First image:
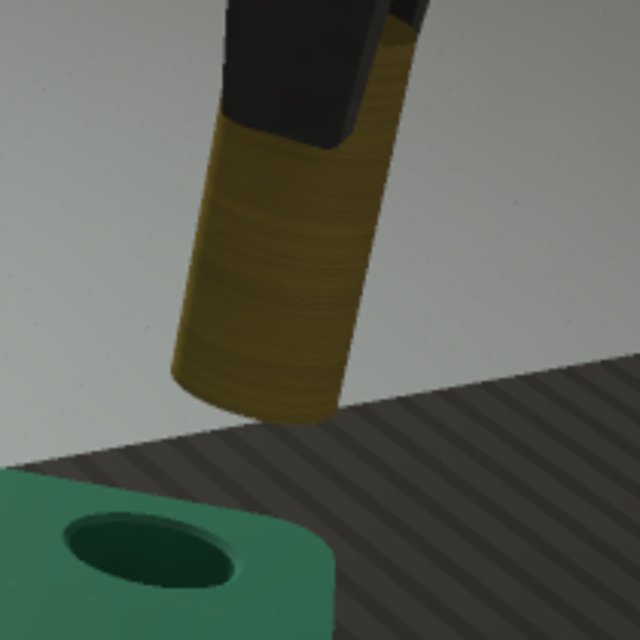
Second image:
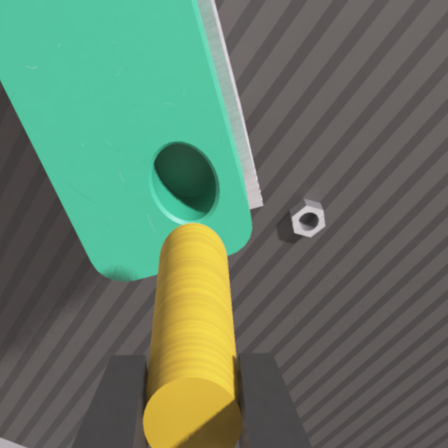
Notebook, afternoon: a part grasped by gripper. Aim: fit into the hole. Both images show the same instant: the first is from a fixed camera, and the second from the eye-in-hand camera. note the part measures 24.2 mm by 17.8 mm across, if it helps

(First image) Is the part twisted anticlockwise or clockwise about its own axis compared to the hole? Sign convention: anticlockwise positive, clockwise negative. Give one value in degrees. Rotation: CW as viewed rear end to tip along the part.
-16
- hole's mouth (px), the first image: [152, 549]
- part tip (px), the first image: [253, 389]
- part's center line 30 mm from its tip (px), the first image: [292, 193]
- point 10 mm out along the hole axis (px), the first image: [163, 490]
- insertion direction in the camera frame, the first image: [-0.13, 0.88, 0.45]
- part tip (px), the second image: [193, 264]
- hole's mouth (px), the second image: [184, 185]
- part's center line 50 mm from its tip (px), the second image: [192, 405]
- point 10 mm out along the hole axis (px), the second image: [183, 200]
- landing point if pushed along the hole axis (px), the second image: [193, 214]
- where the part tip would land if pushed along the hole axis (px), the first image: [218, 562]
